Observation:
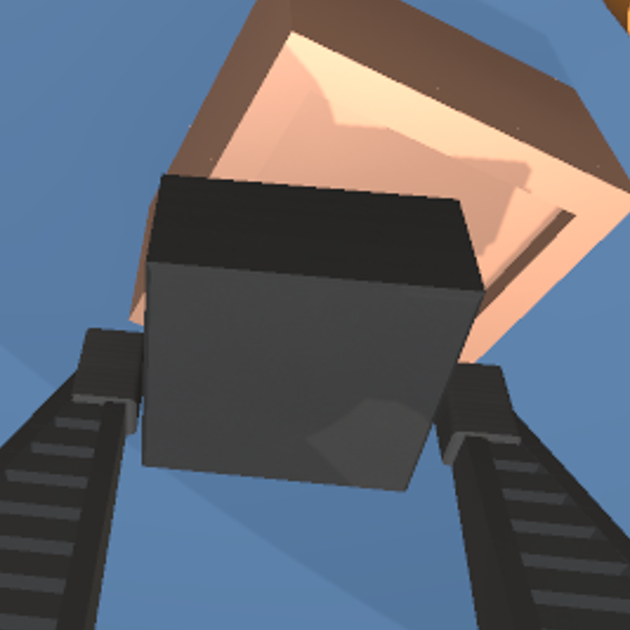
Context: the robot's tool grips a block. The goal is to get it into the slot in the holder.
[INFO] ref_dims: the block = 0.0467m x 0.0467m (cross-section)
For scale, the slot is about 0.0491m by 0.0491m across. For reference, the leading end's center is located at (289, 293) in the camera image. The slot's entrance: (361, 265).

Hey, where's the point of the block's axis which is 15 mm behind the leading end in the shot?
(290, 354)
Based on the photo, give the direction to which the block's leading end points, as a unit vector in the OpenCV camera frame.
[0.09, -0.67, 0.74]
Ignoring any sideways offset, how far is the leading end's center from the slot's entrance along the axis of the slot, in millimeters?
1.9 mm
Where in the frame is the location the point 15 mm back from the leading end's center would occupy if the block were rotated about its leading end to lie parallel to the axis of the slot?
(291, 353)
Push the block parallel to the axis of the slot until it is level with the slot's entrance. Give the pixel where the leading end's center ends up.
(288, 286)
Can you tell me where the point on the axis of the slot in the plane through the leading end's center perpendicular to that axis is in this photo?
(362, 272)
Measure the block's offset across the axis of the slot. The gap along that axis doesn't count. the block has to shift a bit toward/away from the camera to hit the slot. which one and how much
toward, 3.3 mm
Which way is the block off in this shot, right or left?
It's off to the left.
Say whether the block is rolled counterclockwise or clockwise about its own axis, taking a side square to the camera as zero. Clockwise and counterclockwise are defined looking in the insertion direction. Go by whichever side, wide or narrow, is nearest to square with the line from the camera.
clockwise
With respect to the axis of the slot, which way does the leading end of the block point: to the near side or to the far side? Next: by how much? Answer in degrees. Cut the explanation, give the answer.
0.5 degrees to the near side
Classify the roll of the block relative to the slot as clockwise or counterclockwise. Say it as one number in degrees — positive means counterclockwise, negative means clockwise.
+21.4
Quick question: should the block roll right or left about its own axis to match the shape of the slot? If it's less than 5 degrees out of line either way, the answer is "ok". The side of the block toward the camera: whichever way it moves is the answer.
right
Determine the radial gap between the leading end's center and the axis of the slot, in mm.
13.3
